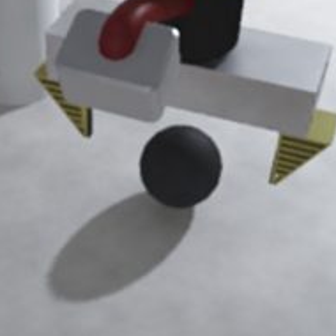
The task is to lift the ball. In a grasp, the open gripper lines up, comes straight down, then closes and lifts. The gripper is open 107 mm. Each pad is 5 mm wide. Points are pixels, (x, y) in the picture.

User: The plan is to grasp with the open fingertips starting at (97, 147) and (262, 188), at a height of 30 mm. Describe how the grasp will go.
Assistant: It's held firmly, and lifts cleanly.
